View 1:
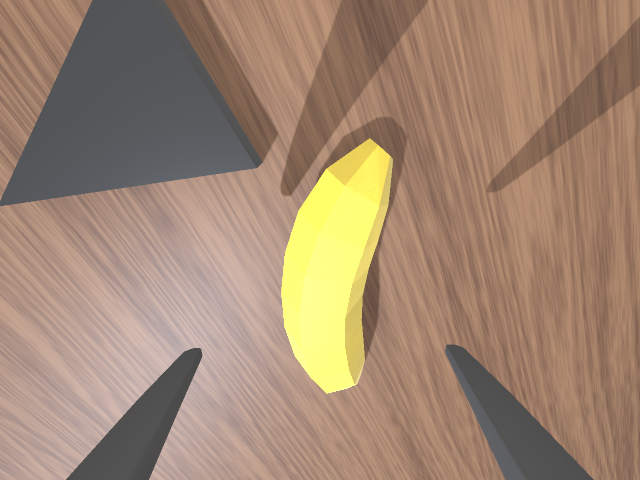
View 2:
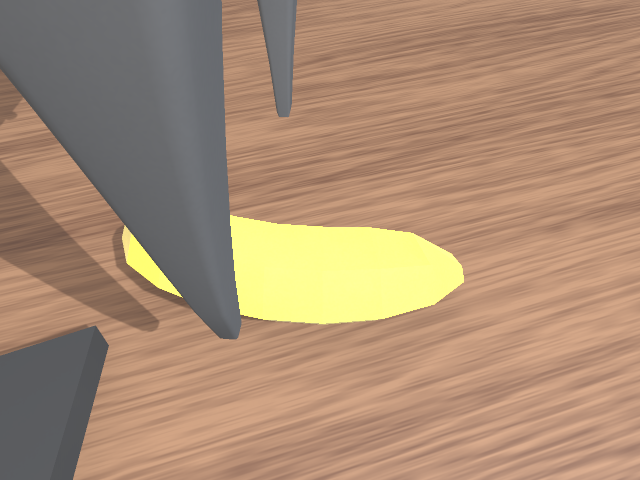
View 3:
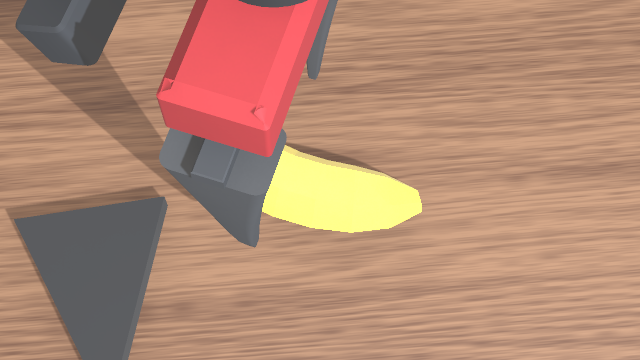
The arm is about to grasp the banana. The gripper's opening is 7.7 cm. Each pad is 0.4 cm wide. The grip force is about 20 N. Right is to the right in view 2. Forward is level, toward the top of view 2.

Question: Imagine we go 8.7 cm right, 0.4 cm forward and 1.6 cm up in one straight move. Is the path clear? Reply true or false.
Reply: true
